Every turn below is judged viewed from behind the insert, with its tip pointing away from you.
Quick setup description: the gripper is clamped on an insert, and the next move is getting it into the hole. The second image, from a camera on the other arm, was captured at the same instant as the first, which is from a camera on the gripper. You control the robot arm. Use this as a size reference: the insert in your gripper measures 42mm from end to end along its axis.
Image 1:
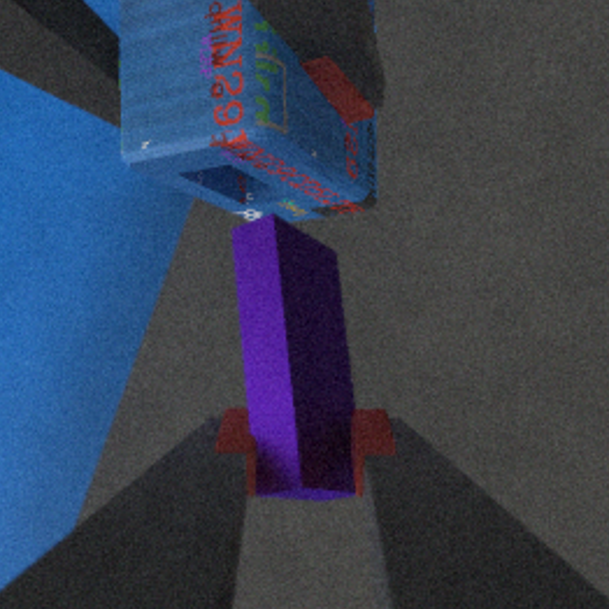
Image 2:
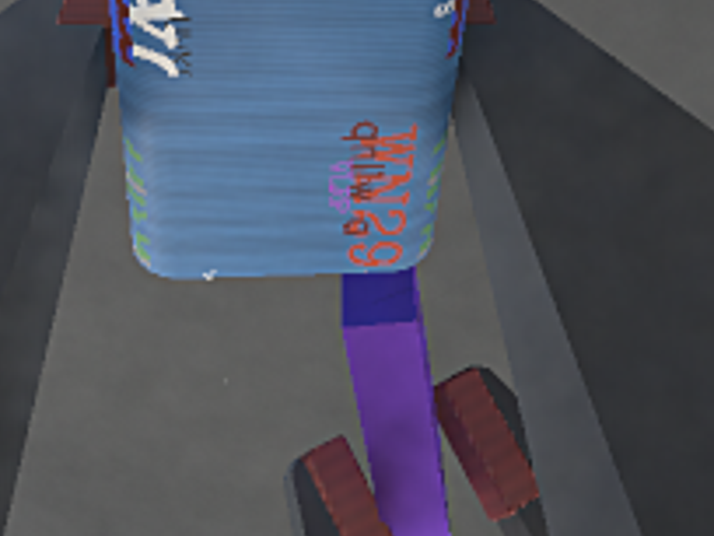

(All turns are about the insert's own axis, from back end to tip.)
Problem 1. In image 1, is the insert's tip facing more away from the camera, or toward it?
away

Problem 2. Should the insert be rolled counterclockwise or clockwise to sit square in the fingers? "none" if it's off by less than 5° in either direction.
clockwise
